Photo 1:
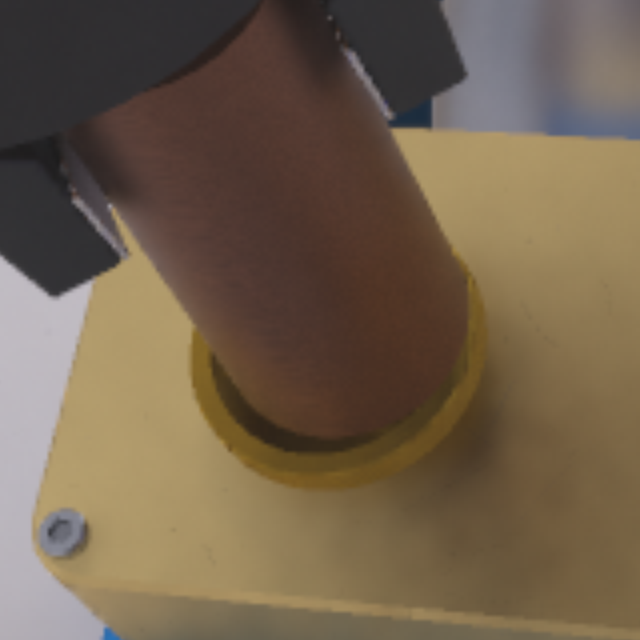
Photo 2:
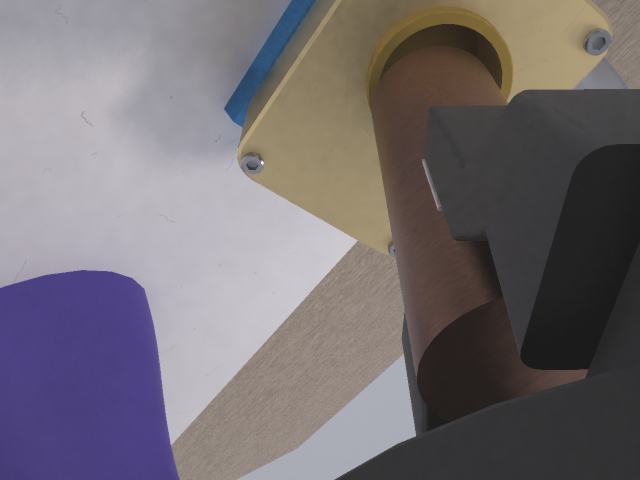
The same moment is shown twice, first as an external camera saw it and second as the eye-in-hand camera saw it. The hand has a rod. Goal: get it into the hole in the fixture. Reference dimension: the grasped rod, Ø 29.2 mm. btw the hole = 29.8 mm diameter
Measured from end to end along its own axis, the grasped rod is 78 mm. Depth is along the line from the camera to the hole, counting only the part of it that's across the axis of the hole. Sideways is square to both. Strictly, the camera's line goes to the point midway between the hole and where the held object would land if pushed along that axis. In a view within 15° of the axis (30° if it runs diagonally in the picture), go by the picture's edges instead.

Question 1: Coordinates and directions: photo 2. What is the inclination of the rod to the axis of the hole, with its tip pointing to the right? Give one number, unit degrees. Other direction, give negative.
1

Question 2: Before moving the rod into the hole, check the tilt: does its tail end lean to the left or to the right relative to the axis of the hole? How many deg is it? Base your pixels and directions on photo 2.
left, 1°

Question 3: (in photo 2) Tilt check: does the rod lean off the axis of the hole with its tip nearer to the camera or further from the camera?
nearer

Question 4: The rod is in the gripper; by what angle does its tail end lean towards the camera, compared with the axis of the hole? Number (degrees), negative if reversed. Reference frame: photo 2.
-2

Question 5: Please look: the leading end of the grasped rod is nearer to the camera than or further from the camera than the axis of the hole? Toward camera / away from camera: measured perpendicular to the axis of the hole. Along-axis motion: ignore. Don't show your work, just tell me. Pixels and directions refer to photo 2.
further

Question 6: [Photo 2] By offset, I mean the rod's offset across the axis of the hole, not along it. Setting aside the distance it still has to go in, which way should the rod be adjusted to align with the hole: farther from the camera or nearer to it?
Nearer

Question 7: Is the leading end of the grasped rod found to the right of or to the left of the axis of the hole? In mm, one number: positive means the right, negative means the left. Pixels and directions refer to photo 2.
-3.3

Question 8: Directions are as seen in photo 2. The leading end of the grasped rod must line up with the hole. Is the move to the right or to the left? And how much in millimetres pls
right, 3.3 mm

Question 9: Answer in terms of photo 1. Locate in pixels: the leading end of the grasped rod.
(346, 320)

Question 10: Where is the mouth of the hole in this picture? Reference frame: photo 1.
(331, 336)

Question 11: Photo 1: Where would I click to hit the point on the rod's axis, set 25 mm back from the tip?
(285, 220)

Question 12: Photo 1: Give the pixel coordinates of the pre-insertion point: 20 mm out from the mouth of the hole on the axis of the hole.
(276, 261)

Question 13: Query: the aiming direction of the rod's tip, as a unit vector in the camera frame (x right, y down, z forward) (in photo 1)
[0.23, 0.46, 0.86]

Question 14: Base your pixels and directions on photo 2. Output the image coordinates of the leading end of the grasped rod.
(432, 107)

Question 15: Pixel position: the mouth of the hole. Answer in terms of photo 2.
(439, 87)

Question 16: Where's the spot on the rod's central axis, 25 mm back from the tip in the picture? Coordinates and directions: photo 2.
(452, 161)

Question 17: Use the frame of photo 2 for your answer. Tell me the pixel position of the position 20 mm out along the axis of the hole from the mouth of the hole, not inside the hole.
(456, 121)

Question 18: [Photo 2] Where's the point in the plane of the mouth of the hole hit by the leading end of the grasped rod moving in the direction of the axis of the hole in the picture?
(429, 98)

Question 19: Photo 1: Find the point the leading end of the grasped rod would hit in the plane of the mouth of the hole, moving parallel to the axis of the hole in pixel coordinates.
(359, 340)

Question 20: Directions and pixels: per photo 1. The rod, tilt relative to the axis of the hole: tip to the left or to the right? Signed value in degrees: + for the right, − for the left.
-2
